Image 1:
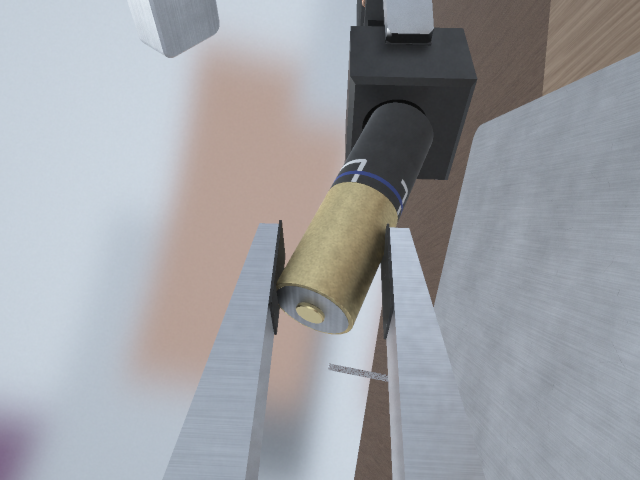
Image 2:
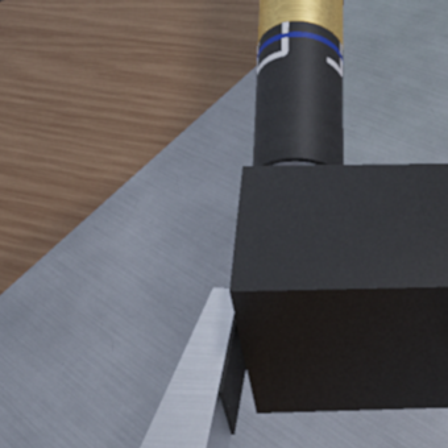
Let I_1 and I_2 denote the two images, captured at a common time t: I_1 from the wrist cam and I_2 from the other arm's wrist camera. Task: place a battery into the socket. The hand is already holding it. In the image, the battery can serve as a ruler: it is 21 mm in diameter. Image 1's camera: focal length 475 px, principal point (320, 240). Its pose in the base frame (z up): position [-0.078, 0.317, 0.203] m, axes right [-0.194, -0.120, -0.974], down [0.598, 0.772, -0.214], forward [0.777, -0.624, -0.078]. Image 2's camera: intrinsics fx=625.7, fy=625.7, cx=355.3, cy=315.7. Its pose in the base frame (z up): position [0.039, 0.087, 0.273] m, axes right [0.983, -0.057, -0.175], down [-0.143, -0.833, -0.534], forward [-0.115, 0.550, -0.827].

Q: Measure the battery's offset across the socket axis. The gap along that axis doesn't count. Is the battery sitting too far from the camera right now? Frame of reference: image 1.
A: No
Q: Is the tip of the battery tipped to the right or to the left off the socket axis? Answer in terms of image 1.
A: Right
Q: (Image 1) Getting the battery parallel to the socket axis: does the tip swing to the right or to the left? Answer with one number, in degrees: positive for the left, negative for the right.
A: 21
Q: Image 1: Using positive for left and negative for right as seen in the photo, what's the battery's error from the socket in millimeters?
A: -2.0 mm
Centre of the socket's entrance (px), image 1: (394, 126)
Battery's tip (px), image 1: (401, 130)
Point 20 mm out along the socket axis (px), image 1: (397, 166)
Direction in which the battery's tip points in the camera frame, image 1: [0.40, -0.74, 0.55]
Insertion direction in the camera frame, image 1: [0.04, -0.79, 0.62]
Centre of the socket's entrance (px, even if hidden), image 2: (337, 220)
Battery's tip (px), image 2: (298, 183)
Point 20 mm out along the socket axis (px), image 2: (335, 161)
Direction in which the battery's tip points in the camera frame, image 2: [0.01, 0.96, -0.29]
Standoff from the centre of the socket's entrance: 12.8 mm
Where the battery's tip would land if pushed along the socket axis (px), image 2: (297, 222)
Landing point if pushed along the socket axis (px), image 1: (398, 105)
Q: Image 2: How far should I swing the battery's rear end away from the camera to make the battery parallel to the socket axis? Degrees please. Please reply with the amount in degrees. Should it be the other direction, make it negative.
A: 21
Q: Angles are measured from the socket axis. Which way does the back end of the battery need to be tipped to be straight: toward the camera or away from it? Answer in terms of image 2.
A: The back end needs to be tipped away from the camera.
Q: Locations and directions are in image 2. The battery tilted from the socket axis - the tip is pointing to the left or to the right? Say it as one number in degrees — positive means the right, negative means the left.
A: -1
